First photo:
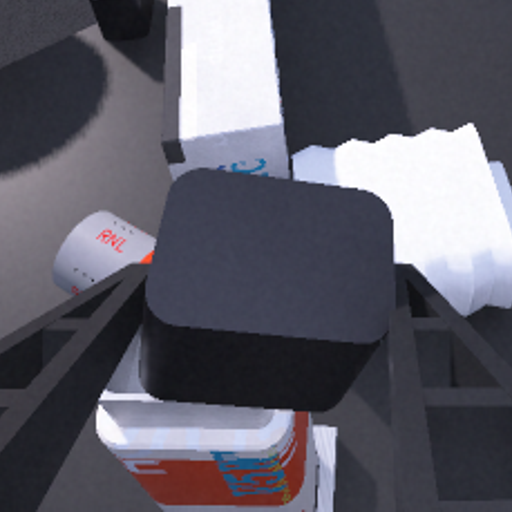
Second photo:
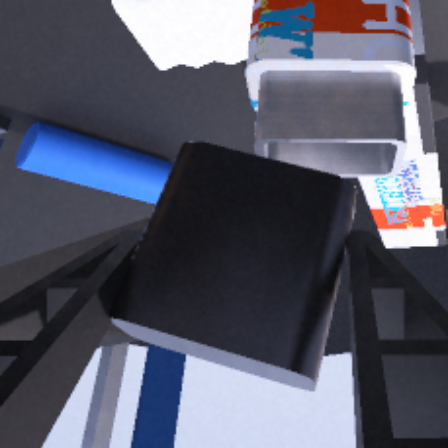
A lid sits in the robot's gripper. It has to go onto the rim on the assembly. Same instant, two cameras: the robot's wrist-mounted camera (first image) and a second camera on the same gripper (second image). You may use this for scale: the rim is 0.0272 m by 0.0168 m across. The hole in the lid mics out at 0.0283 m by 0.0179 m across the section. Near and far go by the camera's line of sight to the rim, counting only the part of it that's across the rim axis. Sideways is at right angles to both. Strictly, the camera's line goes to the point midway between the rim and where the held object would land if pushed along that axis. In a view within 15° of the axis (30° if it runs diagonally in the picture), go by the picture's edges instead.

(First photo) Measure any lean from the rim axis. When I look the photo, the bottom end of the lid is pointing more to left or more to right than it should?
left
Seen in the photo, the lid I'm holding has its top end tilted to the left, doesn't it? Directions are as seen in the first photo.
No
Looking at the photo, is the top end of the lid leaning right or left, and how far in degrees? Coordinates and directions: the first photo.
Right, 12°
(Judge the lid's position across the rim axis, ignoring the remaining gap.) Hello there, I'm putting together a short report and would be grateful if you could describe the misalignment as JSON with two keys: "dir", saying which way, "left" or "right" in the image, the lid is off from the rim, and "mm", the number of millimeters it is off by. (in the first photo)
{"dir": "right", "mm": 10}
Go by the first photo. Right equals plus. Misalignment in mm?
10 mm
